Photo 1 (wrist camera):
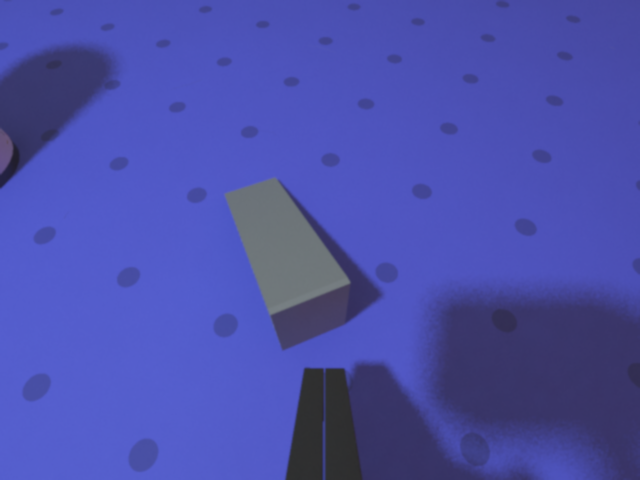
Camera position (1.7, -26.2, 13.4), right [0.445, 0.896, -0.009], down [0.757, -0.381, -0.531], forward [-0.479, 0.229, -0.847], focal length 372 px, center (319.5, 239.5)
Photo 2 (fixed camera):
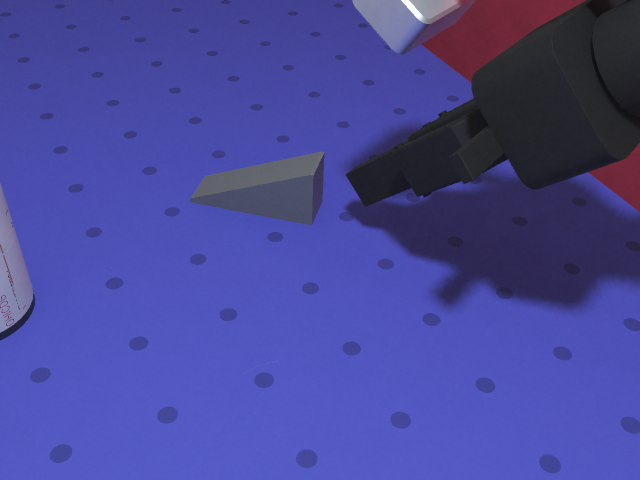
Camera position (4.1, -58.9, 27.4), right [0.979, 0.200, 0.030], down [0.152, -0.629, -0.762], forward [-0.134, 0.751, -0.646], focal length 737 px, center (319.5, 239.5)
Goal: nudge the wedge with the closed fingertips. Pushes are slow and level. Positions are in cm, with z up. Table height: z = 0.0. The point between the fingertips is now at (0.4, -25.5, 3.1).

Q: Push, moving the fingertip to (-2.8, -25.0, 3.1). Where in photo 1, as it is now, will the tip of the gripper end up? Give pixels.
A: (292, 294)

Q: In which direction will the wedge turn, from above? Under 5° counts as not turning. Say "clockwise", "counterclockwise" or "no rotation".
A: no rotation
